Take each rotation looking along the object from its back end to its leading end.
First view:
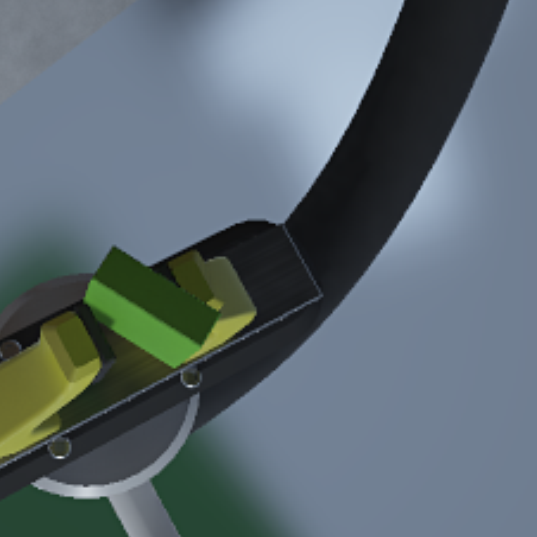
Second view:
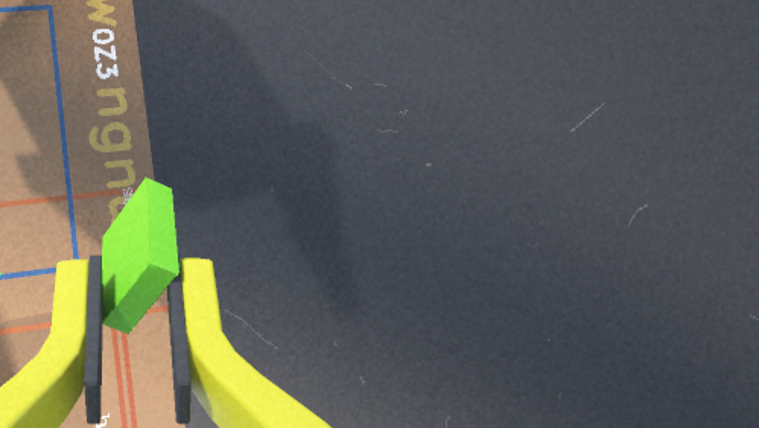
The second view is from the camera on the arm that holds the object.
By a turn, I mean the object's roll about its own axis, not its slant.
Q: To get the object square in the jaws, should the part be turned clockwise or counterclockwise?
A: Counterclockwise
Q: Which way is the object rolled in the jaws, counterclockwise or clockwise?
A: Clockwise
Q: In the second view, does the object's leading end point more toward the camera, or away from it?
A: Away
